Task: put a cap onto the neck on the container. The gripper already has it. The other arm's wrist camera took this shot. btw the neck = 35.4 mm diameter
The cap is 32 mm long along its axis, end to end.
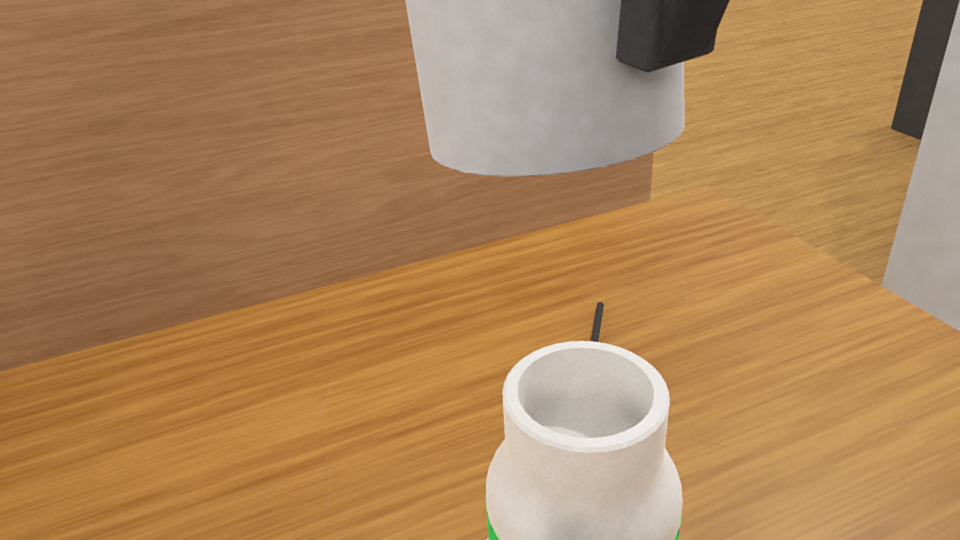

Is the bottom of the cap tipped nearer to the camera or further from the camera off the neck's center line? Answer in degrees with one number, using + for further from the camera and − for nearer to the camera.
-5.8
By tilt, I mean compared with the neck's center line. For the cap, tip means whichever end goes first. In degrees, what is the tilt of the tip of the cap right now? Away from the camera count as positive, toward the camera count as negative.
-5.8°
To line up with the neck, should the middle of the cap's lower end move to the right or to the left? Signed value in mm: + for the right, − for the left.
6
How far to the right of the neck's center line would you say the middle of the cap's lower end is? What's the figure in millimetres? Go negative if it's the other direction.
-6
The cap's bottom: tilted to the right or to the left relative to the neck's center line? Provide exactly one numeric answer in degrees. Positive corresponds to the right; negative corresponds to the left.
5.0
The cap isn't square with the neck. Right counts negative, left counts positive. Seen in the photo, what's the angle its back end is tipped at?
5.0°
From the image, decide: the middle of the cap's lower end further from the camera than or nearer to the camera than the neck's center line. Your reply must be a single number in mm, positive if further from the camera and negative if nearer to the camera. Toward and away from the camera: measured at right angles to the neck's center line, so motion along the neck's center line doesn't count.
-12
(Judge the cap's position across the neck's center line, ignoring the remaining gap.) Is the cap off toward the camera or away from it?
toward
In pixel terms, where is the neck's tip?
(584, 389)
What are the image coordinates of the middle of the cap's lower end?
(554, 135)
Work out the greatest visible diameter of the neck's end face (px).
160
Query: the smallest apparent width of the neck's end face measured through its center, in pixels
105
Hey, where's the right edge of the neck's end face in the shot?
(665, 391)
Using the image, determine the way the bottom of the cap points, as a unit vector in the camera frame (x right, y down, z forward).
[0.13, 0.90, 0.42]
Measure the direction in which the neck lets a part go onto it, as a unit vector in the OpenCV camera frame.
[0.06, 0.85, 0.52]
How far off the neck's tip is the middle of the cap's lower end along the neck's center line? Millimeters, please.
62 mm
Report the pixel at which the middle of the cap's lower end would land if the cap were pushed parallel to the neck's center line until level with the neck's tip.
(555, 426)
